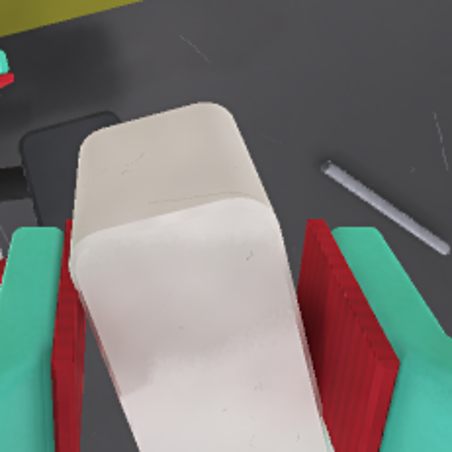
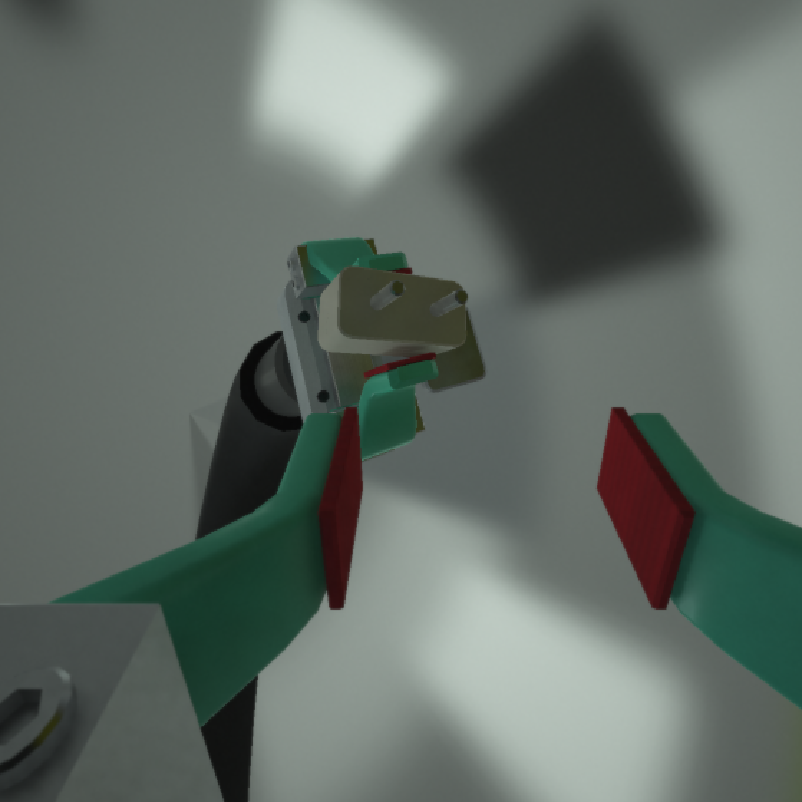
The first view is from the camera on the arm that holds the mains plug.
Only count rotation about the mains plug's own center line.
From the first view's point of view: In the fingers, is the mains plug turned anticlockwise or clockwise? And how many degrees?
17° anticlockwise

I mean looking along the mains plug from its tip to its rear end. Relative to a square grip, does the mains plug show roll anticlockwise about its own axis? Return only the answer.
No
